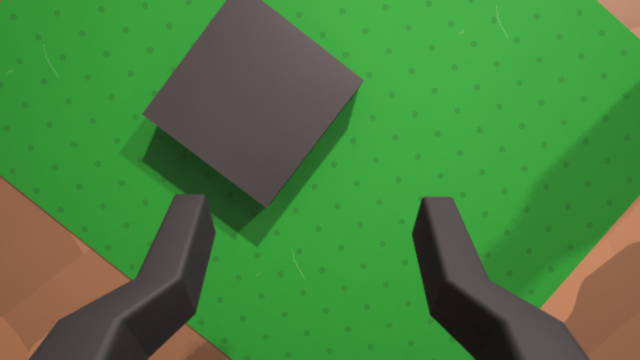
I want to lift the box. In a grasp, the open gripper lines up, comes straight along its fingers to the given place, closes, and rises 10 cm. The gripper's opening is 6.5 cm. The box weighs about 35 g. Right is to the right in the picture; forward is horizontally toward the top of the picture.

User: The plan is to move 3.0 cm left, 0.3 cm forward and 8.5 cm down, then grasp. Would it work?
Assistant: No

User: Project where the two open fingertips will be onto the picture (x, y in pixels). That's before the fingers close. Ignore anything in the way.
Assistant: (197, 186) and (319, 187)

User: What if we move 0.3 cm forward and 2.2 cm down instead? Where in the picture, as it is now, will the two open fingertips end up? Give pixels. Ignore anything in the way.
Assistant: (227, 198) and (401, 200)

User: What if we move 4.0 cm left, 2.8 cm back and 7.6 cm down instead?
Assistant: (174, 247) and (300, 248)

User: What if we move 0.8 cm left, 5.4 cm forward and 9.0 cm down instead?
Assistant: (238, 92) and (359, 93)
